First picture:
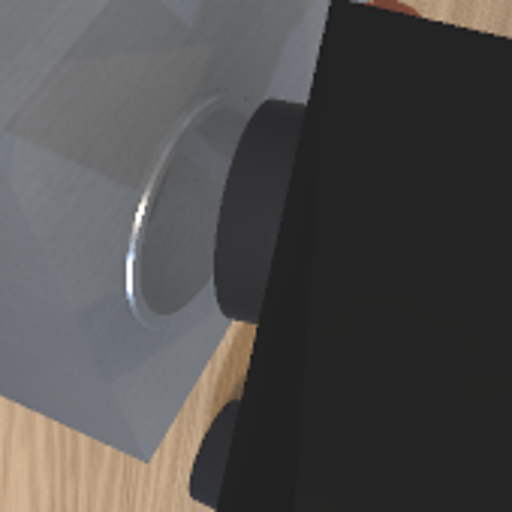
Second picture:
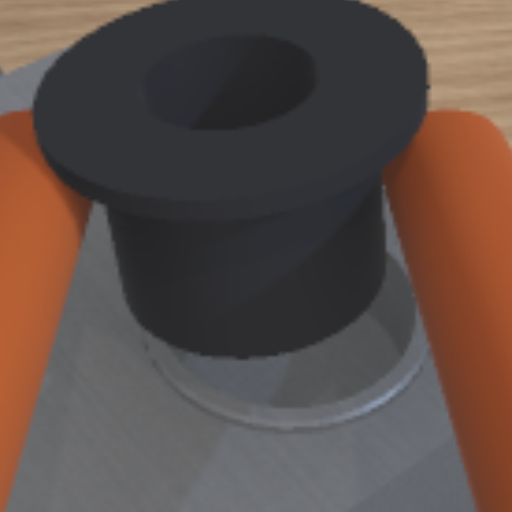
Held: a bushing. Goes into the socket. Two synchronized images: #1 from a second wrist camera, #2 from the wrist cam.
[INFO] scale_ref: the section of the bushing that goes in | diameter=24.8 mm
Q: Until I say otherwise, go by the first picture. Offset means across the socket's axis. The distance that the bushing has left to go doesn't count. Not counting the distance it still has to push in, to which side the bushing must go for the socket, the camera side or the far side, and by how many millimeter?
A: To the far side, 2.8 mm.

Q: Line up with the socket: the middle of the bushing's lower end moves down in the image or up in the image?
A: down

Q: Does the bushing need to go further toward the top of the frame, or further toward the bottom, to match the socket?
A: Further toward the bottom

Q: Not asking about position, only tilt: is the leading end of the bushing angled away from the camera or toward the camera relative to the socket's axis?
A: toward

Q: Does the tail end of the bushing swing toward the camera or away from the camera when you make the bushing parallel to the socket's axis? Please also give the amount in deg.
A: 4° toward

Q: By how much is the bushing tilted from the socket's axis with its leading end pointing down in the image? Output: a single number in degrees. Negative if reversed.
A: 9

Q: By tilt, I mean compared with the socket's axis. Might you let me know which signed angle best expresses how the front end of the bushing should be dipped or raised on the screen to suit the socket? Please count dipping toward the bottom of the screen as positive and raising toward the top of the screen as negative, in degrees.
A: -9°

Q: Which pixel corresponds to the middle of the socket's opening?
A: [200, 211]

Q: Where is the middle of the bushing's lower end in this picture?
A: [254, 209]

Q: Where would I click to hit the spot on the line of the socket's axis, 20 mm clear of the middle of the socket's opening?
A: [357, 271]

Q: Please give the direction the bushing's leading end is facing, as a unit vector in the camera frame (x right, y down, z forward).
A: [-0.96, -0.19, 0.20]

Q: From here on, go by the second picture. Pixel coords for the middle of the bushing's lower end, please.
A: [253, 265]

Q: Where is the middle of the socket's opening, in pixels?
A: [287, 302]

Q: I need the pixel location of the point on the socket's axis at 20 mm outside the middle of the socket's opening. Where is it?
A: [292, 151]

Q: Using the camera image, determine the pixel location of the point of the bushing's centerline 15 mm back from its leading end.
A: [235, 132]

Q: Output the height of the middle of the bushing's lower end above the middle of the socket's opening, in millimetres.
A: 7.2

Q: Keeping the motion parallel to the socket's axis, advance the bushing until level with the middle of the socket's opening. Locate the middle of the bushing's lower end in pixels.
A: [253, 315]

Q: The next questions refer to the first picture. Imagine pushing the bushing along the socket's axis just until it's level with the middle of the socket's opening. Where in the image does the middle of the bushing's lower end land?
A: [199, 188]
